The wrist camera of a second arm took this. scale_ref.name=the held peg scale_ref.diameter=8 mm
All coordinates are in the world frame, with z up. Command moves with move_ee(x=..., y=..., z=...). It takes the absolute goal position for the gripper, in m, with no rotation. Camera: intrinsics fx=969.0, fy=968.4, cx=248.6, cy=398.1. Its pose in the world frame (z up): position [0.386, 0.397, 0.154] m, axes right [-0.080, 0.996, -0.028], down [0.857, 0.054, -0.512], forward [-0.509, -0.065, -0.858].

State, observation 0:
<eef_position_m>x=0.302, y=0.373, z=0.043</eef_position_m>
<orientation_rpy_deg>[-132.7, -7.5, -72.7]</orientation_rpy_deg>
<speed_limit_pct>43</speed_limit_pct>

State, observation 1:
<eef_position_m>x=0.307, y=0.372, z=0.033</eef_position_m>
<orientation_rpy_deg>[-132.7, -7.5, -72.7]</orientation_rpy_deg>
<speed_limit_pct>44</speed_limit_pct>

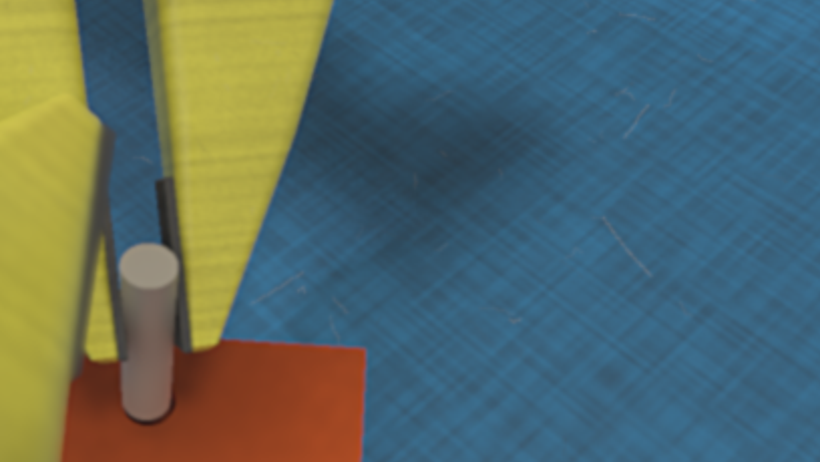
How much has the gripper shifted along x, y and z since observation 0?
x=0.005, y=-0.001, z=-0.010
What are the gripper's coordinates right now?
x=0.307, y=0.372, z=0.033
